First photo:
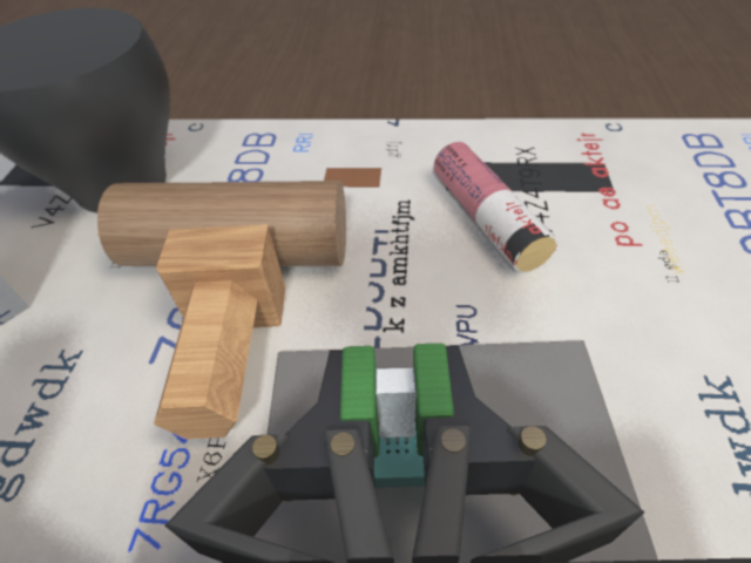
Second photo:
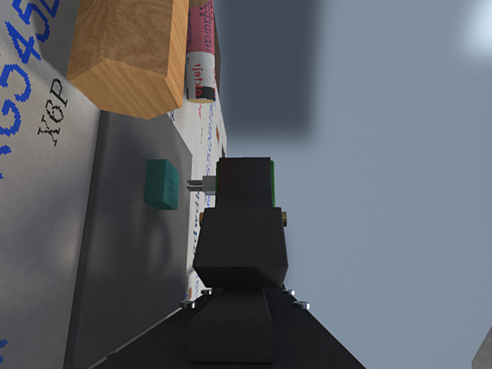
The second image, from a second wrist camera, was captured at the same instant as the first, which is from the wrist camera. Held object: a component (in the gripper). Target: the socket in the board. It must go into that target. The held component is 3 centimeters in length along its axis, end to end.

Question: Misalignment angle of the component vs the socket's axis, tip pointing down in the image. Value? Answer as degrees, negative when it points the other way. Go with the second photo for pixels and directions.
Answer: 0
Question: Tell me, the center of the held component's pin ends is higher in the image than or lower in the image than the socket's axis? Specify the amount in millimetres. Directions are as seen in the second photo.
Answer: 0.0 mm
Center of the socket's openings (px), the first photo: x=397, y=446
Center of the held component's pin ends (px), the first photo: x=397, y=436
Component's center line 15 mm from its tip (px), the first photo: x=396, y=410
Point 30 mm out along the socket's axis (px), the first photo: x=395, y=393
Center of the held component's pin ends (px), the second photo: x=188, y=185
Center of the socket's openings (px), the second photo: x=172, y=185
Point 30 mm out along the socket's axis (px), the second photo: x=246, y=185
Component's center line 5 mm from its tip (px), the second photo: x=200, y=185
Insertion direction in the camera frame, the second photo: [-1.00, 0.01, 0.03]
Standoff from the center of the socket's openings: 6.6 mm
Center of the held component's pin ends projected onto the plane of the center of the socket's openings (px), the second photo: x=172, y=186
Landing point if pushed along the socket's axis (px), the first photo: x=397, y=446
